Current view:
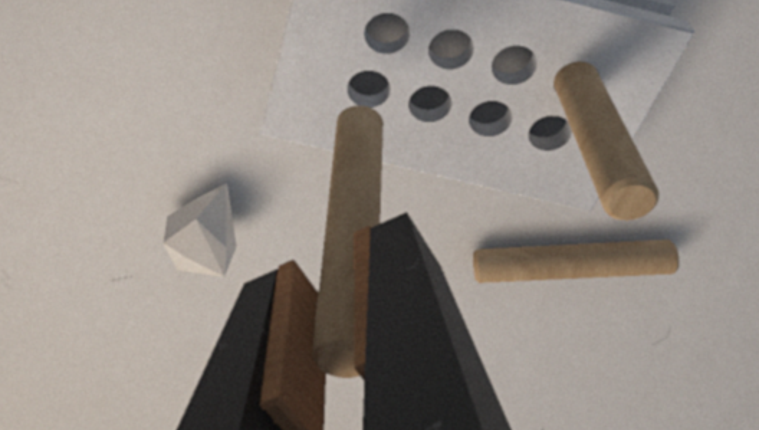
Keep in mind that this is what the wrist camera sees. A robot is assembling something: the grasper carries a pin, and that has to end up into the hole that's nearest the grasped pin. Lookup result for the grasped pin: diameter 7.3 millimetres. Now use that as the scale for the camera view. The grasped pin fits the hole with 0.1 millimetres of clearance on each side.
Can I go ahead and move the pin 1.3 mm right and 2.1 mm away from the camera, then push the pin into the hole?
No. Tilt the pin's back end 8 degrees toward the camera, pivoting on its leading end. Then make that move, and guide it straight in.
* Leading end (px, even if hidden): (360, 120)
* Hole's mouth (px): (368, 89)
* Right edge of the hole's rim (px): (390, 89)
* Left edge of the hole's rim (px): (346, 88)
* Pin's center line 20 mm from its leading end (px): (353, 216)
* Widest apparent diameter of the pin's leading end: 37 px
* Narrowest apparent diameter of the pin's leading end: 28 px
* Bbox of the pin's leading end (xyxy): [341, 106, 378, 134]
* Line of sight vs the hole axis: 31 degrees
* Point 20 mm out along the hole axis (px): (367, 157)
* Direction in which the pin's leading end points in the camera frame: [0.08, -0.65, 0.76]
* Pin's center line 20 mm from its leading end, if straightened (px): (357, 201)
